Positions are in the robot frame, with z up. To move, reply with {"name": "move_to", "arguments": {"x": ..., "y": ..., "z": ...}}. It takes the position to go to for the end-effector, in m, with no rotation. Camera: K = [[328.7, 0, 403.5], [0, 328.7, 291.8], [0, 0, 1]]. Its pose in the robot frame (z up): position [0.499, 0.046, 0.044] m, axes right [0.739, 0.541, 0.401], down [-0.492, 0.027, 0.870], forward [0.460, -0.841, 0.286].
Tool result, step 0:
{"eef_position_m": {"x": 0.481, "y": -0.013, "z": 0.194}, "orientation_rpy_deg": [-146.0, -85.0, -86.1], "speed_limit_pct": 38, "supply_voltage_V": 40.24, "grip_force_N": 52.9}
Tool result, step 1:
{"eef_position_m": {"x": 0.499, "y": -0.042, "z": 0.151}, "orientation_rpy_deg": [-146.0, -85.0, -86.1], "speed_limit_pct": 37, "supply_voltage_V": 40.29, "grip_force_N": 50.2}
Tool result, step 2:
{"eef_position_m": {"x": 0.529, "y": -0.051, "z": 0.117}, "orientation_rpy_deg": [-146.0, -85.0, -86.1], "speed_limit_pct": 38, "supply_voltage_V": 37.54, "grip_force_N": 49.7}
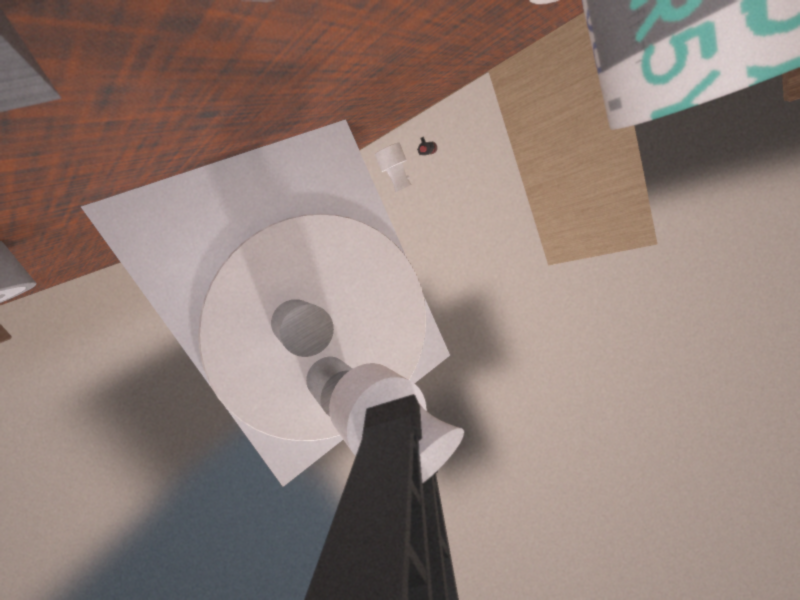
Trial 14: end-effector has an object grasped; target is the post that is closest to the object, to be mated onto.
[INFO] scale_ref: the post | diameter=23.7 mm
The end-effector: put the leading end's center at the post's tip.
{"name": "move_to", "arguments": {"x": 0.527, "y": -0.074, "z": 0.120}}

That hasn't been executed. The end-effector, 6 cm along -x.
{"name": "move_to", "arguments": {"x": 0.469, "y": -0.051, "z": 0.117}}
